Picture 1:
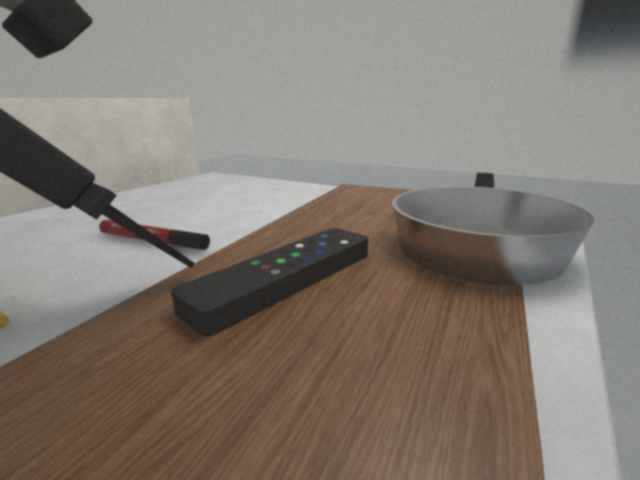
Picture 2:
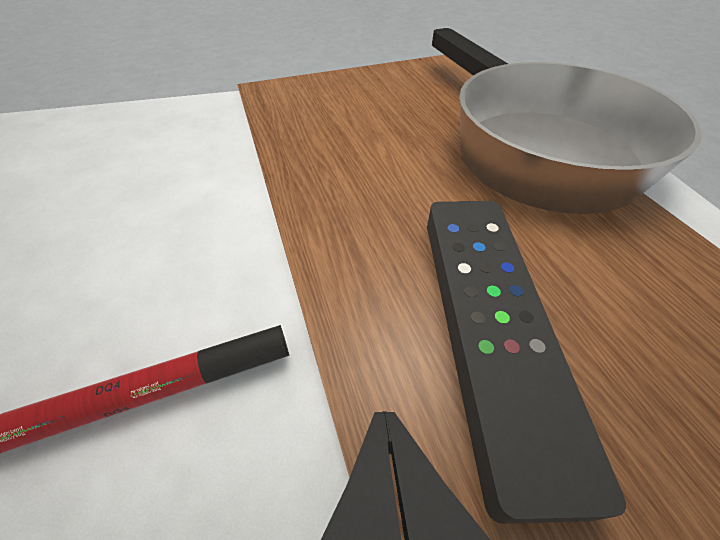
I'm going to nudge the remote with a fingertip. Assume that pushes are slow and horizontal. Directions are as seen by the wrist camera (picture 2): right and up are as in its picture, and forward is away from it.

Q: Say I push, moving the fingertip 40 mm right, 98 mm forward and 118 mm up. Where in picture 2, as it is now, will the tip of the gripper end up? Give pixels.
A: [431, 191]

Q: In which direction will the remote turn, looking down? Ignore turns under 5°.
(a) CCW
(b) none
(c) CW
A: b
